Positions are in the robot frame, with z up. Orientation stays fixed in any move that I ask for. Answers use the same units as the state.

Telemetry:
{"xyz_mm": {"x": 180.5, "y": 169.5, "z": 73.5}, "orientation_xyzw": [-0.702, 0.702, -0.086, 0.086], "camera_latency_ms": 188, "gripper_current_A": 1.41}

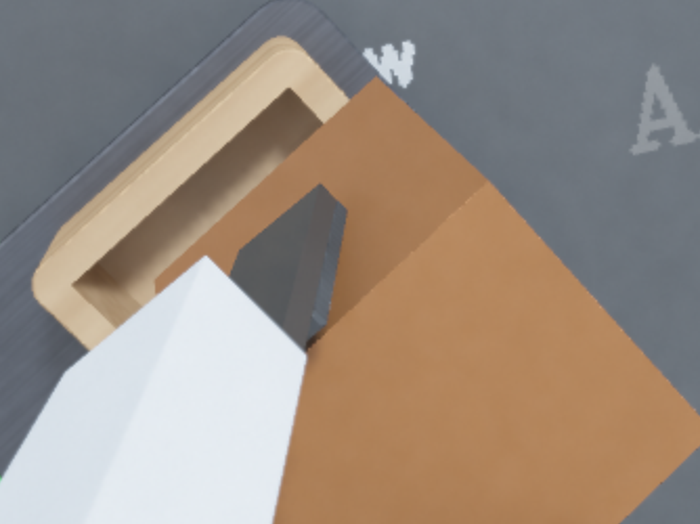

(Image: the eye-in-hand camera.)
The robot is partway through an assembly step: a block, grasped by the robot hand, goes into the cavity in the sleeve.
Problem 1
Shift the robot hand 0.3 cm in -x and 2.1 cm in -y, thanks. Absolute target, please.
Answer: {"x": 177.5, "y": 148.5, "z": 73.5}
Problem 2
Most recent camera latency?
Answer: 188 ms
